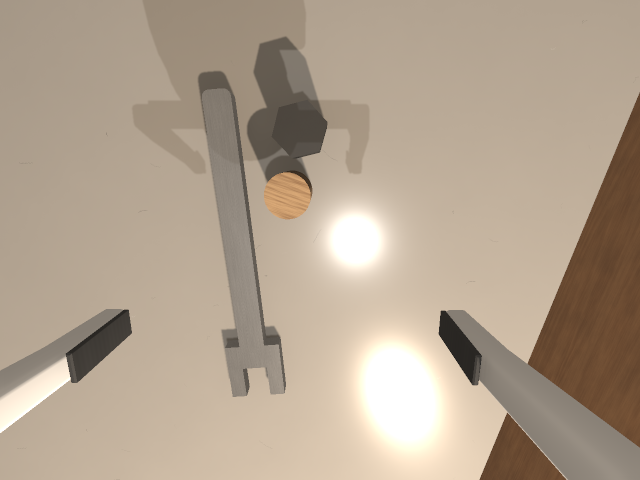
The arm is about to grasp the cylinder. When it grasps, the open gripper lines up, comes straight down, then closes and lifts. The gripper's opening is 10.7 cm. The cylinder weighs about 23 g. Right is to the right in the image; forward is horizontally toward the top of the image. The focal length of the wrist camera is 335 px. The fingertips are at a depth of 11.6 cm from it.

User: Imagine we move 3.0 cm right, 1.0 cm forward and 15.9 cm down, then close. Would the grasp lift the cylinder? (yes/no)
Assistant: no

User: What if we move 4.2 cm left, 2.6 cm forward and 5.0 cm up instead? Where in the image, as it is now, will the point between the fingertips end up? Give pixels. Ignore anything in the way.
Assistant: (23, 319)

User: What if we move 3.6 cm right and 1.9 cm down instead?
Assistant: (379, 299)

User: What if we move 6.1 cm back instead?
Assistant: (288, 465)

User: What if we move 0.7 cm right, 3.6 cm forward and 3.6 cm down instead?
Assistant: (309, 204)
